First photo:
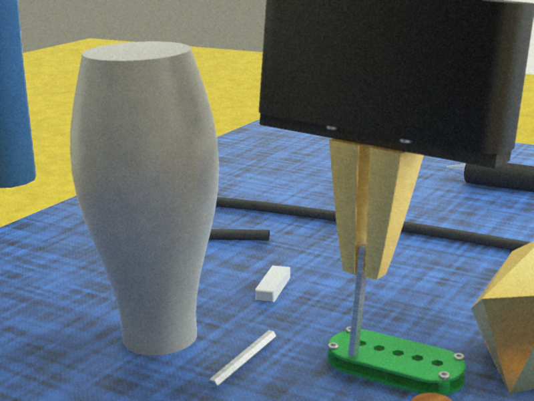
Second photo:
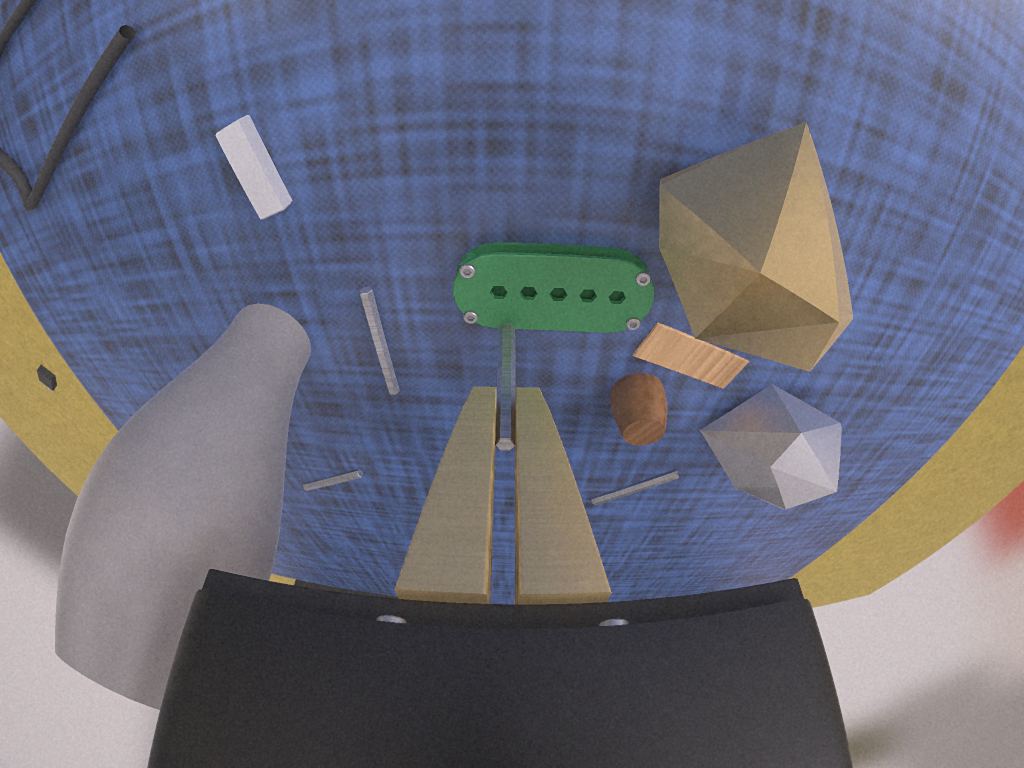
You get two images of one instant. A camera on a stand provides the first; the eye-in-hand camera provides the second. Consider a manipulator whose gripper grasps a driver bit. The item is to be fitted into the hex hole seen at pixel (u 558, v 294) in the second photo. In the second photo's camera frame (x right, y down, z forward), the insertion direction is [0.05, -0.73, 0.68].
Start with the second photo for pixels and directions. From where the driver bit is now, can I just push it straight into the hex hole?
No. Swing the driver bit's back end 3° left and 7° farther from the camera, pivoting on its leading end. Shift the driver bit 16.3 mm right and 13.2 mm closer to the camera. Then guide it straight in.
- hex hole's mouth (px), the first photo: (398, 352)
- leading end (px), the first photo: (353, 354)
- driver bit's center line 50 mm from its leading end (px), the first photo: (364, 249)
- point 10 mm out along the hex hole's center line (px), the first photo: (398, 333)
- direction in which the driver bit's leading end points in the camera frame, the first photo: [-0.07, 0.96, 0.26]
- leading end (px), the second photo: (507, 327)
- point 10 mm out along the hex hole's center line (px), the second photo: (559, 313)
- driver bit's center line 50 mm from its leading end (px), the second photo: (505, 438)
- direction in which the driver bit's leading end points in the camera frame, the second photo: [0.00, -0.64, 0.77]
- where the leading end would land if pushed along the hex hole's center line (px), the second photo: (507, 325)
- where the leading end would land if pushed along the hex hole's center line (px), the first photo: (353, 357)
